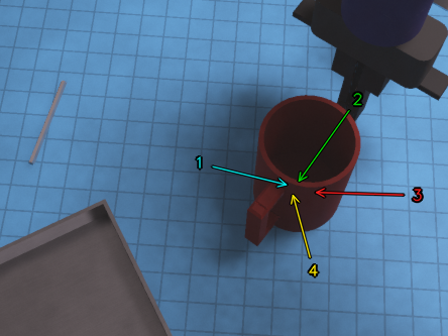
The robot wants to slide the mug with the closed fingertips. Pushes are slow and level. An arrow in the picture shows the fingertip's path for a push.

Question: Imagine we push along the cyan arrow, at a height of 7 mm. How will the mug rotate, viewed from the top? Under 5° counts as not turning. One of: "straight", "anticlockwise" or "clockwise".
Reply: clockwise
